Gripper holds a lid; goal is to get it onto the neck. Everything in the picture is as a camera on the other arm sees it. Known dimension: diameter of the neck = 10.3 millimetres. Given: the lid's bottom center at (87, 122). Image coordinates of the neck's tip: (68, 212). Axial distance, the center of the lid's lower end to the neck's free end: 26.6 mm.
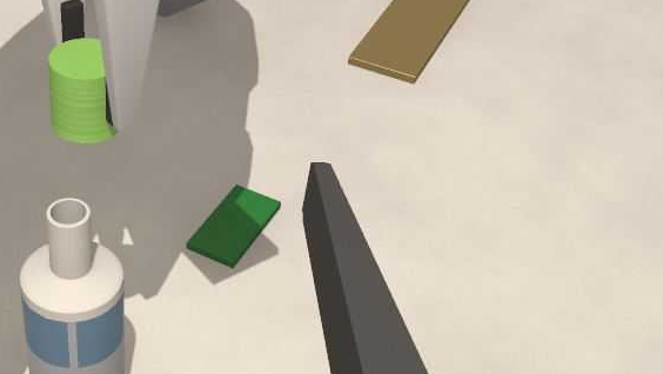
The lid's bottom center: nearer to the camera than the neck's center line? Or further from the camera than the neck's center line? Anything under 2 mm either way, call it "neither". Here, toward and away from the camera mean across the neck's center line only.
neither
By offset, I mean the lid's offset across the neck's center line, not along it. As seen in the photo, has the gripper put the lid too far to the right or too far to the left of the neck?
It has put it too far to the right.
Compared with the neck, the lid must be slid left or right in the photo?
Left
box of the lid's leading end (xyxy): [51, 102, 122, 144]
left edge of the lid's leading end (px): (51, 123)
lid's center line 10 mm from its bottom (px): (86, 84)
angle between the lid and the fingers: 1°
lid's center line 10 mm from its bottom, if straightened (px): (85, 84)
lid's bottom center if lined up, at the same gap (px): (63, 120)
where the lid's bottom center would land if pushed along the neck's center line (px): (90, 213)
